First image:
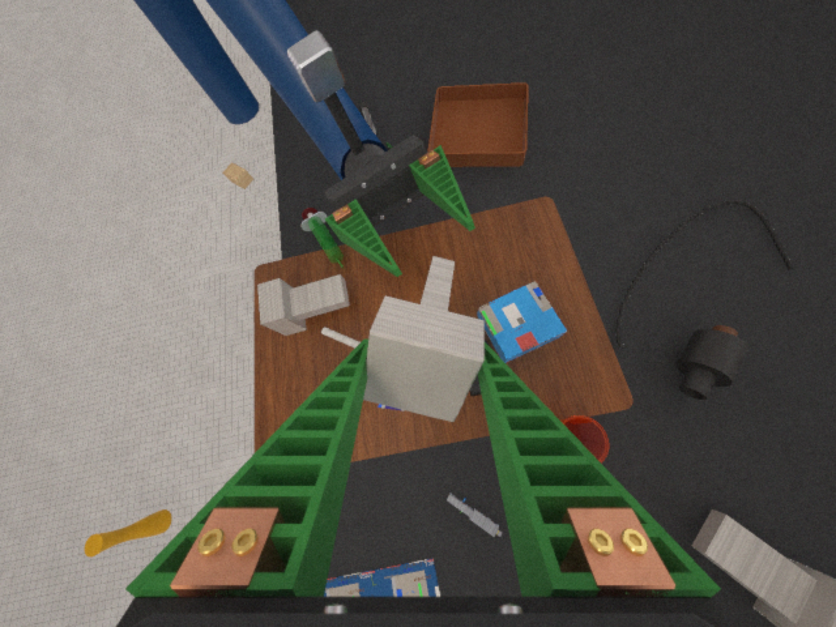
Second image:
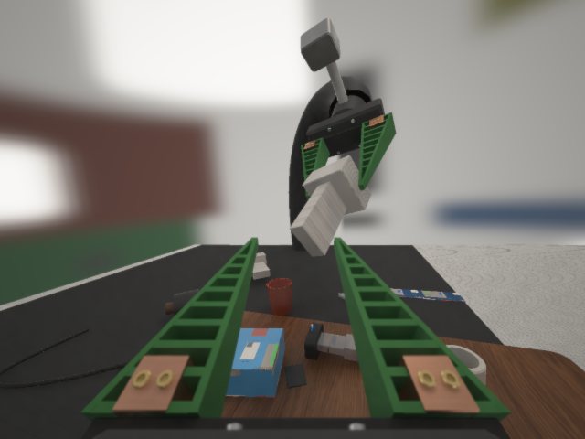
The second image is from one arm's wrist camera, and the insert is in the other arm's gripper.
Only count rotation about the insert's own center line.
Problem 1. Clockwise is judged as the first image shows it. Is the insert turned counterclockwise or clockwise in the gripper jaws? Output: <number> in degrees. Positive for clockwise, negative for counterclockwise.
+11

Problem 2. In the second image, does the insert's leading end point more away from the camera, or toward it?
Toward

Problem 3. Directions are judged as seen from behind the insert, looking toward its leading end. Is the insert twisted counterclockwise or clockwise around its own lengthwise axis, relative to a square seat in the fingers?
Clockwise
